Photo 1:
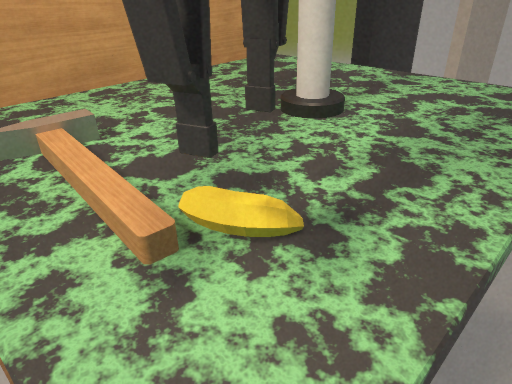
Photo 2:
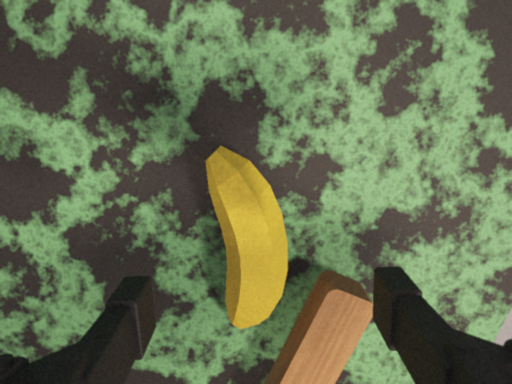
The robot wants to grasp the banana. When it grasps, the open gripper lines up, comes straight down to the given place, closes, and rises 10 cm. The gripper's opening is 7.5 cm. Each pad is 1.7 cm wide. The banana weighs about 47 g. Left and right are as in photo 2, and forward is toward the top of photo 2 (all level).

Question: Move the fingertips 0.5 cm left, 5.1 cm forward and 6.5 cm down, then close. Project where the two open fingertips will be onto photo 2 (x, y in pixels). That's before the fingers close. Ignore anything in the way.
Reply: [172, 134] and [330, 128]

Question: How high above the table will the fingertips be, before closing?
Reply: 1.5 cm

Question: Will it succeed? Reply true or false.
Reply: false
